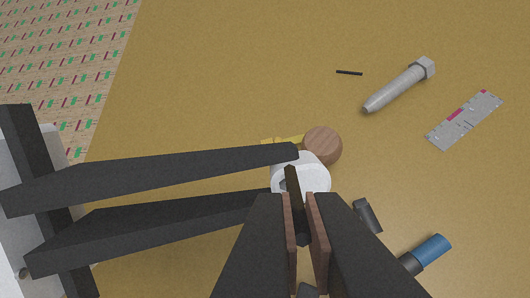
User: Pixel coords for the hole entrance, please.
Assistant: (285, 184)

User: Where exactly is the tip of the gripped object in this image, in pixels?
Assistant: (289, 169)

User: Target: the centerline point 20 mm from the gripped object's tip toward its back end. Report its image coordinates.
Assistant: (294, 196)

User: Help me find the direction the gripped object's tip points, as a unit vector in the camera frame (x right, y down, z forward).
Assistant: [0.02, -0.33, 0.94]

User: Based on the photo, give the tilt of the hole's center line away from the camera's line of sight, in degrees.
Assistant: 20.3°

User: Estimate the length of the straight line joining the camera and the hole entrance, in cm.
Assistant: 10.2 cm

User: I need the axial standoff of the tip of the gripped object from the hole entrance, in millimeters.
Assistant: 4.4 mm

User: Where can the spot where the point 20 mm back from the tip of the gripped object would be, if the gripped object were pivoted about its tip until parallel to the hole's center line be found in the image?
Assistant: (295, 188)

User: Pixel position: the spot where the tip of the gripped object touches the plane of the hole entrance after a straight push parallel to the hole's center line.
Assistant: (288, 166)

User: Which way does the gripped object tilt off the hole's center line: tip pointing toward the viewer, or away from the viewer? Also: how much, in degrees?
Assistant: toward, 7.0°

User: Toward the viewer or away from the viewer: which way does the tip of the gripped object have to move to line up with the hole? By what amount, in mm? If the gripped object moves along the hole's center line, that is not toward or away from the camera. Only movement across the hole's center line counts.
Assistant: away, 7.1 mm

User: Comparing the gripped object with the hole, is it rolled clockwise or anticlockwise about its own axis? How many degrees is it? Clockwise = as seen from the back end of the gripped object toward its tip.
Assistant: clockwise, 2.4°

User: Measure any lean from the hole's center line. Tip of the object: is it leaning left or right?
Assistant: Right.

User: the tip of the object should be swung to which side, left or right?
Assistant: left
